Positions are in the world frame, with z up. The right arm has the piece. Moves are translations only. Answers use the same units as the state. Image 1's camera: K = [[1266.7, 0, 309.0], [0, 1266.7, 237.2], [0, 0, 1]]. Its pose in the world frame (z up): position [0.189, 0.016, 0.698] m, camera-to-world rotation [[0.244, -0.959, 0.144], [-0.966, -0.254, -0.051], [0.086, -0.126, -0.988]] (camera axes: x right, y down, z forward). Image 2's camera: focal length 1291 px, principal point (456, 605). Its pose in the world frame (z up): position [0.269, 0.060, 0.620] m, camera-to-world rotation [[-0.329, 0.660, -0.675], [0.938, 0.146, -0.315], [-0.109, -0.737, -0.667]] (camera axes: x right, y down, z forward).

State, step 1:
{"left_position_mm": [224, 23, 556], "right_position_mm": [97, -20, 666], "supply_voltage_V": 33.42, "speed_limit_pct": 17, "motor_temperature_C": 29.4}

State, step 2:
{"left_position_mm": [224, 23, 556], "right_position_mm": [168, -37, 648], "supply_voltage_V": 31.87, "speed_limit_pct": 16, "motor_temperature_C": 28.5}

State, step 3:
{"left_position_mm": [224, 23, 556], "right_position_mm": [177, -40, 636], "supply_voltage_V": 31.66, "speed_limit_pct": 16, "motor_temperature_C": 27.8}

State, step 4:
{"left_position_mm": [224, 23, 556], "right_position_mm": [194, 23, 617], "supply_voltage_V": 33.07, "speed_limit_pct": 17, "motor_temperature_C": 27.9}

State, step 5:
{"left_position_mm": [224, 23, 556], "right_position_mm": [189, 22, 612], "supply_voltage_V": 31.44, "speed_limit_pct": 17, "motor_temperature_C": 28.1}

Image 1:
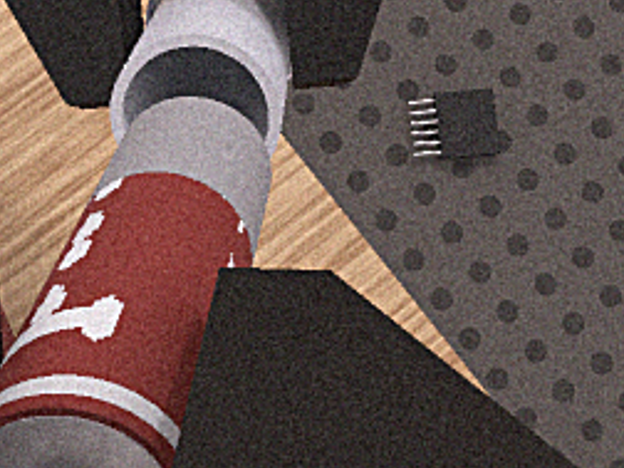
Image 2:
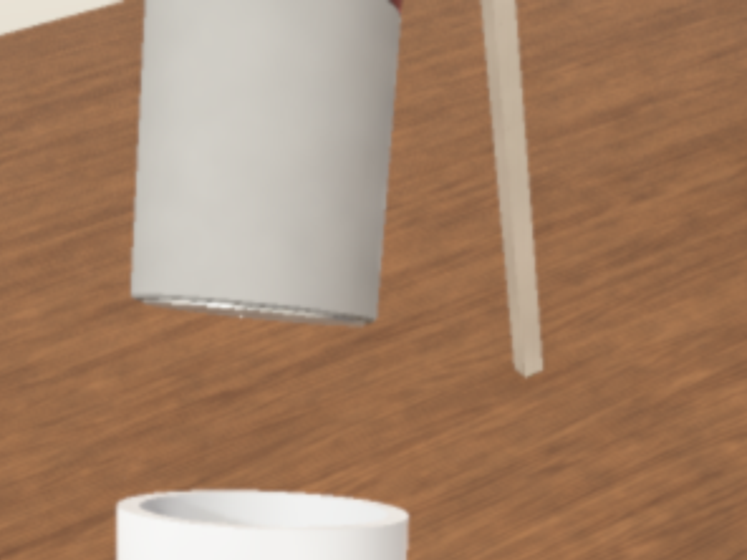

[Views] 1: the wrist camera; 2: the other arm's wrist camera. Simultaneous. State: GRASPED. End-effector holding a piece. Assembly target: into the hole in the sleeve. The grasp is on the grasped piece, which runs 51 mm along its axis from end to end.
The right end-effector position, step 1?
[97, -20, 666]

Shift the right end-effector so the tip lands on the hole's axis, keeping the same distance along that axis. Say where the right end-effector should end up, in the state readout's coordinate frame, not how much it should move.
[190, 23, 612]

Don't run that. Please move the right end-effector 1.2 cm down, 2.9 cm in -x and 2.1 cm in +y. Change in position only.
[-29, 21, -12]
